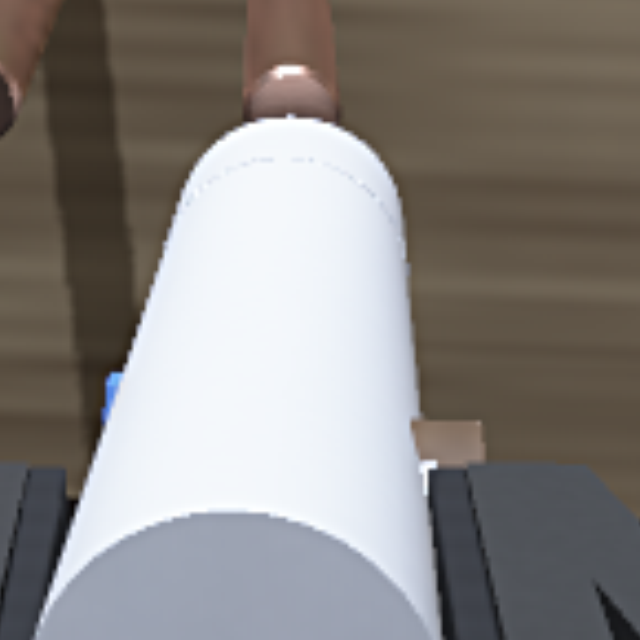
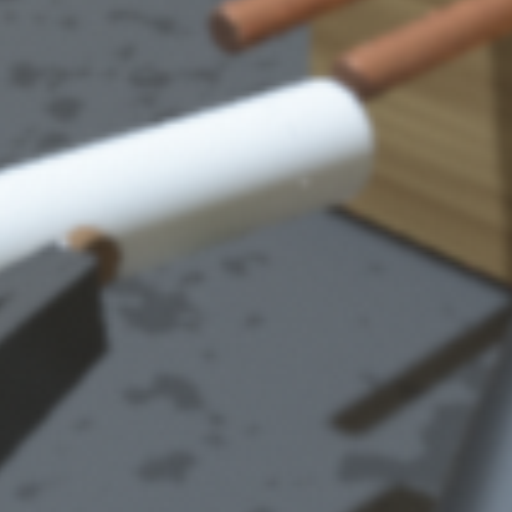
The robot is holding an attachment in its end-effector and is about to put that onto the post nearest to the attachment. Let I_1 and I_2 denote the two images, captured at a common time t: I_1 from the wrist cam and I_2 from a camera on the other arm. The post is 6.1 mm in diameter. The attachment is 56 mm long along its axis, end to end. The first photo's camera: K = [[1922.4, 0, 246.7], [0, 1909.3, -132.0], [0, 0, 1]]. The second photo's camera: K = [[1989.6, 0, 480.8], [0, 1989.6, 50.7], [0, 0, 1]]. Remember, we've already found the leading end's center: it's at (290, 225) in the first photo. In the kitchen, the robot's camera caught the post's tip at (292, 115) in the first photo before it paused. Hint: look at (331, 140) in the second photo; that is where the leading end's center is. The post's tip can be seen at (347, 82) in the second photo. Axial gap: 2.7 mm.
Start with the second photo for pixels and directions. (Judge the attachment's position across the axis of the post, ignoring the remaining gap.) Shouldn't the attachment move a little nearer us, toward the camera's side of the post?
Yes
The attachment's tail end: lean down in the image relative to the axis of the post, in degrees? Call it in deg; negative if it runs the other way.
-7
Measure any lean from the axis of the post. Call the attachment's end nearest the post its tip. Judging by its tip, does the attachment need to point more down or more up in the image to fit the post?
up
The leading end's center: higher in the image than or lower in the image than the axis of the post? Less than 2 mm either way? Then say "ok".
lower
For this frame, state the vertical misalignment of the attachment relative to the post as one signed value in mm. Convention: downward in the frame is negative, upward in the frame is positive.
-5.0 mm
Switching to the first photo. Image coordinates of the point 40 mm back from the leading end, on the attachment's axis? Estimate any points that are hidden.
(258, 500)
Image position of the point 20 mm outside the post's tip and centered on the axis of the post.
(296, 243)
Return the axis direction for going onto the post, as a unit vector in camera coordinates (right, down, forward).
[0.01, -0.20, 0.98]
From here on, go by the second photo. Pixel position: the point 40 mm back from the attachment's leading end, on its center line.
(35, 236)
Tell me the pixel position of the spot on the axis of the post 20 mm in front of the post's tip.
(215, 146)
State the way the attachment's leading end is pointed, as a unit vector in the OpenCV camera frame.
[0.67, -0.20, 0.72]
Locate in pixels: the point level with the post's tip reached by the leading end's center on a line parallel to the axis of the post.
(348, 132)
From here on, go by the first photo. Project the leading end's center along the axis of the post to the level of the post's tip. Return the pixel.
(289, 209)
